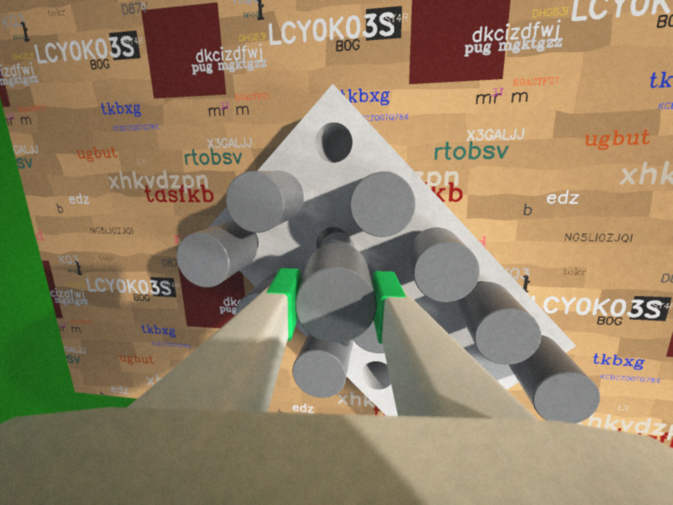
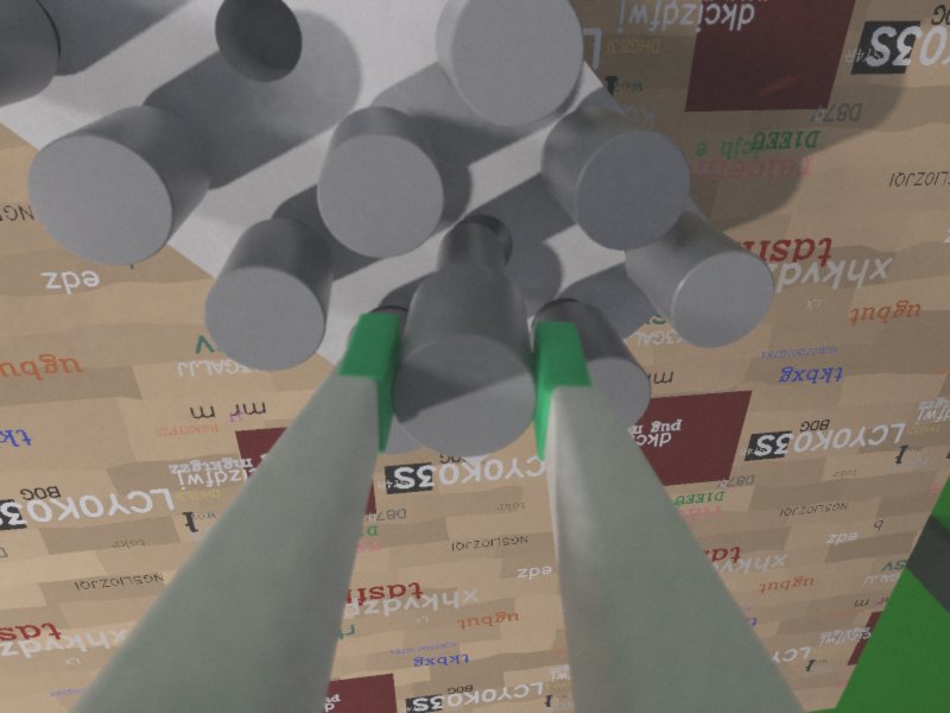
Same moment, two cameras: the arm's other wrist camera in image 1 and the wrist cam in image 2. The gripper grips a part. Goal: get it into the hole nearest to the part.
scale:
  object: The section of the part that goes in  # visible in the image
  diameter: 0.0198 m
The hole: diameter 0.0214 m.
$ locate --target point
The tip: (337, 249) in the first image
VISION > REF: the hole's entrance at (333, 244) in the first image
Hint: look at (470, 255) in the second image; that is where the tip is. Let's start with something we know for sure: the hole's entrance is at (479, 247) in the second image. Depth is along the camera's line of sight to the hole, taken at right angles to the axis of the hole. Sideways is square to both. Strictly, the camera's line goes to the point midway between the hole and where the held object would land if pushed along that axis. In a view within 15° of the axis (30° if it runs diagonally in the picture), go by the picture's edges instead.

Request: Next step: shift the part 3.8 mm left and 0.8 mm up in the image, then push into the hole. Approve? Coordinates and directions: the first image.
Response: No. Swing the part's tail end 8 degrees left, pivoting on its tip. Then make that move, and slide it straight in.
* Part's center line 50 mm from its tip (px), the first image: (336, 278)
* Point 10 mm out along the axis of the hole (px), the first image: (330, 248)
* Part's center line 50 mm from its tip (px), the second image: (467, 331)
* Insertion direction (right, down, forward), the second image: [-0.14, -0.50, 0.86]
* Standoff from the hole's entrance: 8.1 mm
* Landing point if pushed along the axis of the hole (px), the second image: (467, 246)
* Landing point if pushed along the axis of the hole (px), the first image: (339, 245)
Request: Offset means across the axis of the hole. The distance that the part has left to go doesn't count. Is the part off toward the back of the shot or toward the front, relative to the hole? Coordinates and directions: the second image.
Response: Toward the front
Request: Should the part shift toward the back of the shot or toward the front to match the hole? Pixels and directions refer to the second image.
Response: Toward the back
